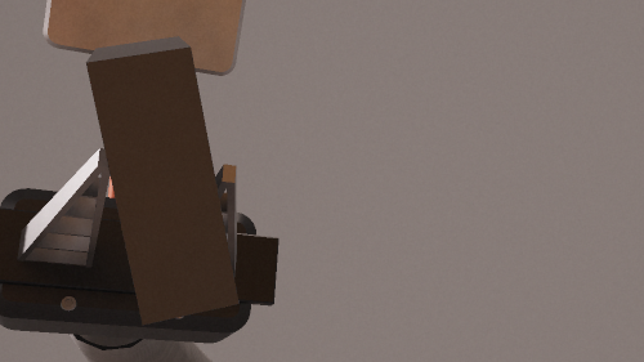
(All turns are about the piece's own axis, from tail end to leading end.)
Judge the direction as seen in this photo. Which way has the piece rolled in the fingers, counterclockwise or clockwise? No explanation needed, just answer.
counterclockwise

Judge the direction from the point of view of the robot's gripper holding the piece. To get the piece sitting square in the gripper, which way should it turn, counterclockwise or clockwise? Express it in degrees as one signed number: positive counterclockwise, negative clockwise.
+19
